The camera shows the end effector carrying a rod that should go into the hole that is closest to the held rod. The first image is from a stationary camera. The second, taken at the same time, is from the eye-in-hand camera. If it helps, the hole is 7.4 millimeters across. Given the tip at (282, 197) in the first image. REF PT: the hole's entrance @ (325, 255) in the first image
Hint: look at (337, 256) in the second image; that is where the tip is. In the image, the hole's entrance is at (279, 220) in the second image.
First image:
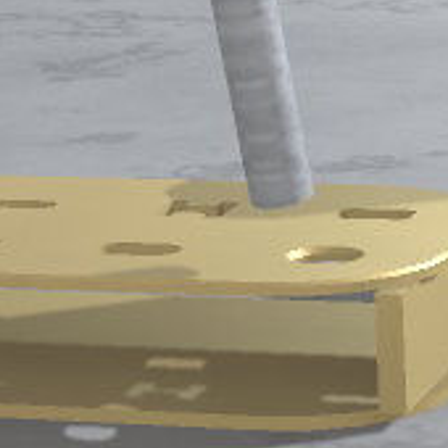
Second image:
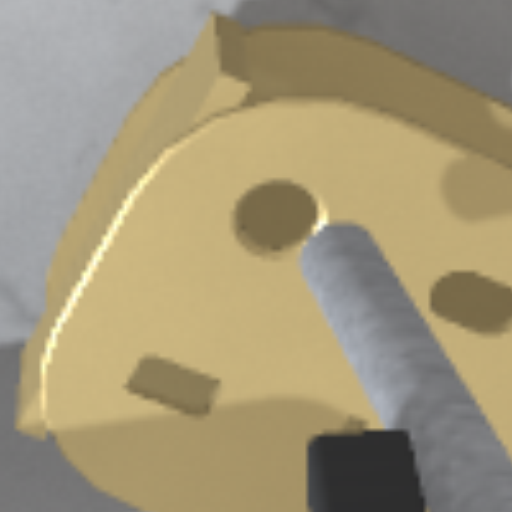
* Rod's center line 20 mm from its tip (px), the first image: (247, 23)
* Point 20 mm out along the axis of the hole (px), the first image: (317, 74)
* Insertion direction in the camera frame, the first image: [0.05, 0.99, 0.09]
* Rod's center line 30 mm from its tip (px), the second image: (450, 451)
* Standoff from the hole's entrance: 6.8 mm
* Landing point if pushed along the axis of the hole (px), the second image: (329, 215)
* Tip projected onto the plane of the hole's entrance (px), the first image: (284, 258)

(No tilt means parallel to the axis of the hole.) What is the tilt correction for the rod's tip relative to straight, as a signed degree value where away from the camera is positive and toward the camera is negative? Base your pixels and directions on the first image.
-6°

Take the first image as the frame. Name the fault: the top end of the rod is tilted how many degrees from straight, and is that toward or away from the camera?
6 degrees toward the camera

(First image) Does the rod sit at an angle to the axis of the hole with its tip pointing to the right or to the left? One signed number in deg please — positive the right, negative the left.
8

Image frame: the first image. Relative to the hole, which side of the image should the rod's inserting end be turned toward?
Left

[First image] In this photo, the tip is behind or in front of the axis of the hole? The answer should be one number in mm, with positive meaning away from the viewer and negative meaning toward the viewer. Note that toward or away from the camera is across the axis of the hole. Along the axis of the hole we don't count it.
-1.2

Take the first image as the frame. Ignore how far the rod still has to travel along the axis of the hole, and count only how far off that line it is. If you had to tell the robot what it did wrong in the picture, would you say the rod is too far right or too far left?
I'd say it's too far left.

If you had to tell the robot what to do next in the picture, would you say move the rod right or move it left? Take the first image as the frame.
I'd say move it right.

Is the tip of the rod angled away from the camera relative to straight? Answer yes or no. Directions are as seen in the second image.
yes

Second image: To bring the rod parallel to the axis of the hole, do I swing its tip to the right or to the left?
Right

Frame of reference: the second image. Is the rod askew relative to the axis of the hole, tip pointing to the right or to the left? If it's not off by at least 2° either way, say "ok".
Left

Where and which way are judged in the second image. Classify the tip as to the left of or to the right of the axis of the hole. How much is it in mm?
Right, 4.5 mm

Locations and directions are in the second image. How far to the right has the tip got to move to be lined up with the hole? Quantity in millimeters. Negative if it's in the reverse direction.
-4.5
